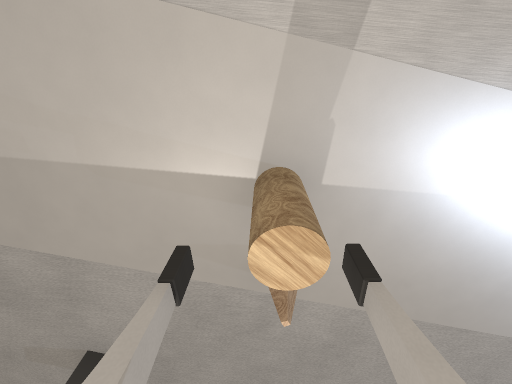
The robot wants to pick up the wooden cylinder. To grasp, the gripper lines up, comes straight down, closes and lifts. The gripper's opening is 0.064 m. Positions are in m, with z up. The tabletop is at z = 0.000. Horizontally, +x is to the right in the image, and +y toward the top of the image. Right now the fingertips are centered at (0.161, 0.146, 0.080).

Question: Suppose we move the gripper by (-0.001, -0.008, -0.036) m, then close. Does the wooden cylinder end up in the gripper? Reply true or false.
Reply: true

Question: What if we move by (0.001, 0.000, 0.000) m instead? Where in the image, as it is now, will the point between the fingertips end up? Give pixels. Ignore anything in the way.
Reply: (268, 256)

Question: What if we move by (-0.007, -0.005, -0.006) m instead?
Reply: (250, 255)
